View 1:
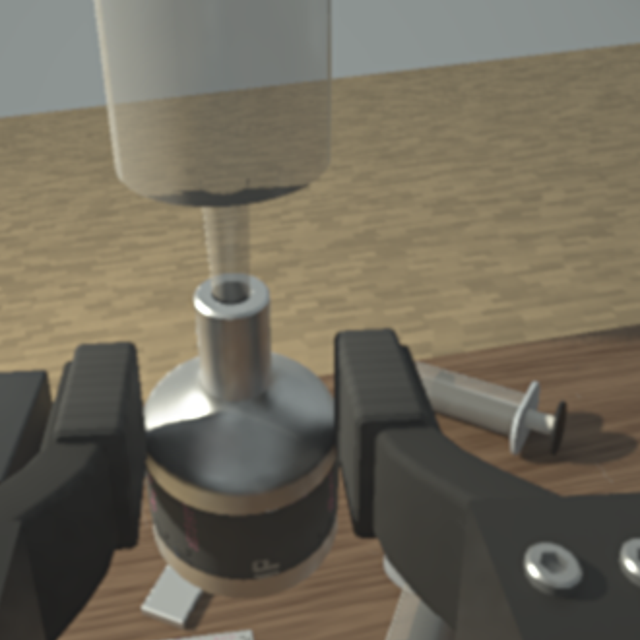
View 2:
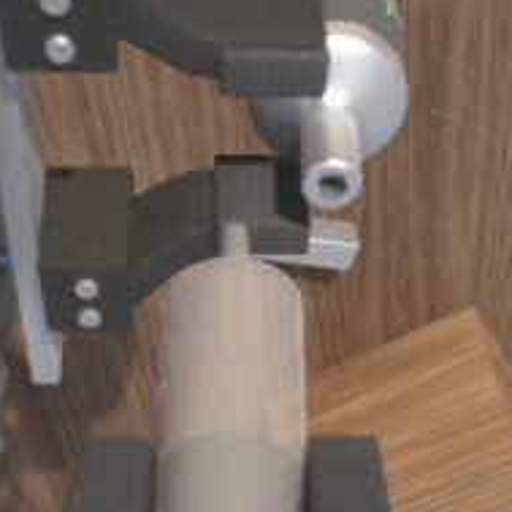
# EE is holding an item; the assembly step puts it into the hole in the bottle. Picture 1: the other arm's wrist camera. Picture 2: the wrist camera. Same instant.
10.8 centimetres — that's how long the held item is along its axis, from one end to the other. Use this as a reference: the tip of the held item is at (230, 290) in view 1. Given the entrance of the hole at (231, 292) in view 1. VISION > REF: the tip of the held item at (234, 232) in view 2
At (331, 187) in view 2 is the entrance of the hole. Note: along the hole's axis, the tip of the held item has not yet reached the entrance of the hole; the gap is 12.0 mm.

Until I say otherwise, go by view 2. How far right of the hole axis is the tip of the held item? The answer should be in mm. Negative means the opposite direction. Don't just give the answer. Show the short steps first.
Tip at (234, 232), hole at (331, 187)
Gap along the axis ≈ 12.0 mm
Pushed straight in, it lands at (235, 182)
Its miss has a component of 96.0 px left
Scale that way ≈ 5.88 px/mm
Offset = 96.0 / 5.88 = 16.3 mm
Answer: -16.3
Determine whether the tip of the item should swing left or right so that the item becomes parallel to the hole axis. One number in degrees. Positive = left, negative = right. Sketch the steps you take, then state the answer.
Tip at (234, 232)
50 mm back along its center line: (230, 484)
If it were straight, that would be at (230, 484)
The difference has a component of 0.0 px left
At about 7.13 px/mm, that's 0.0 / 7.13 = 0.0 mm
Its tail end leans asin(0.0 / 50) = 0° that way
Answer: 0
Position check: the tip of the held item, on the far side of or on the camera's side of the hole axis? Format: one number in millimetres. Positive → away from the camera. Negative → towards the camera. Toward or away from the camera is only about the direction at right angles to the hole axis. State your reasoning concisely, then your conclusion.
View 2: tip at (234, 232), hole at (331, 187)
View 1: tip at (230, 290), hole at (231, 292)
Let g be the gap along the axis, d the offset away from view 2's camera, and s the offset to the right in view 2
s ≈ -16.3 mm
In view 2 it looks 6.2 mm out along the axis: 0.66 g + 0.75 d + 0.05 s = 6.2
In view 1 it looks -0.1 mm across the axis (right is positive): 1.0 d - 0.07 s = -0.1
Solving: g = 12.0 mm, d = -1.2 mm
Answer: -1.2
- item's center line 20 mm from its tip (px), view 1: (220, 121)
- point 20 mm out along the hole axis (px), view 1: (223, 159)
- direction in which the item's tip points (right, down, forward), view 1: [0.06, 0.90, 0.43]
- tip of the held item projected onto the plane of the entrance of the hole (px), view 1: (236, 375)
